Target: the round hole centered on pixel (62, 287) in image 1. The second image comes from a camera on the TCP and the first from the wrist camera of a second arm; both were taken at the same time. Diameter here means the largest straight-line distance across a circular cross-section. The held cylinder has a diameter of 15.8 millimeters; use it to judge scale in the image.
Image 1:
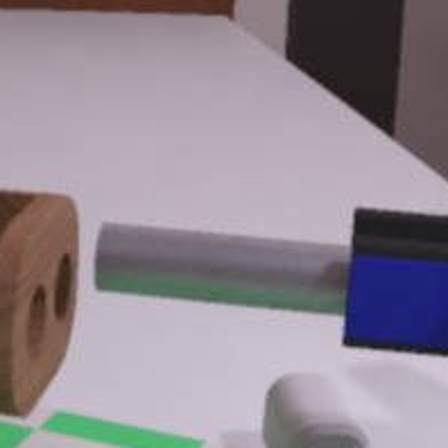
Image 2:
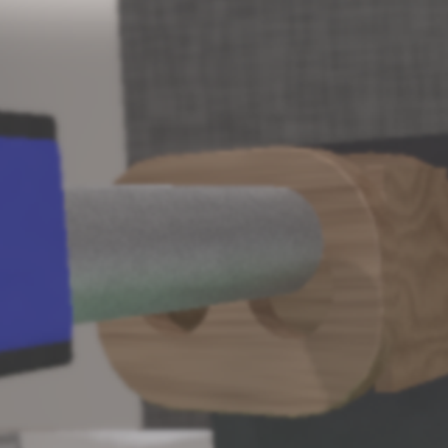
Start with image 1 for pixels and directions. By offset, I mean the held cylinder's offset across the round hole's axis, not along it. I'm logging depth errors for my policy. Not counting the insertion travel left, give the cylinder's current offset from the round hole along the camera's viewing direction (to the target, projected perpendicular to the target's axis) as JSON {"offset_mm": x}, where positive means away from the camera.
{"offset_mm": 1}

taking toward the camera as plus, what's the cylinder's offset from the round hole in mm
-1 mm

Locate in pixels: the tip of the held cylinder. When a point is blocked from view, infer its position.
(101, 256)

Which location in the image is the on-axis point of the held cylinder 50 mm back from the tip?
(321, 278)

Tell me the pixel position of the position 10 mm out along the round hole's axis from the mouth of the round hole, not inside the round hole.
(105, 292)

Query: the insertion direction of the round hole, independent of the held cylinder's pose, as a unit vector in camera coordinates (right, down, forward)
[-0.96, -0.09, 0.25]

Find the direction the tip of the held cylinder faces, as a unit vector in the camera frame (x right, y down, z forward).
[-0.96, -0.09, 0.25]

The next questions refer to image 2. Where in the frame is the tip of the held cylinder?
(276, 241)

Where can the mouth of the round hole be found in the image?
(288, 286)

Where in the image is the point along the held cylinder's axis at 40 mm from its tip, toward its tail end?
(77, 254)

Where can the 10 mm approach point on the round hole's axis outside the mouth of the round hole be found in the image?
(250, 291)

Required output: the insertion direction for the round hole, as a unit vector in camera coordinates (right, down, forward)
[0.47, -0.09, 0.88]

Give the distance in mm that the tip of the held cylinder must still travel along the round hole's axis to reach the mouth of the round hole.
8 mm

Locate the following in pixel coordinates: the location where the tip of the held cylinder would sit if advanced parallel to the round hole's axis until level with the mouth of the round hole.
(306, 239)

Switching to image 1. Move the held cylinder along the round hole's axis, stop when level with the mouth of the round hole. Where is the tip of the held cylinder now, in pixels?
(67, 253)
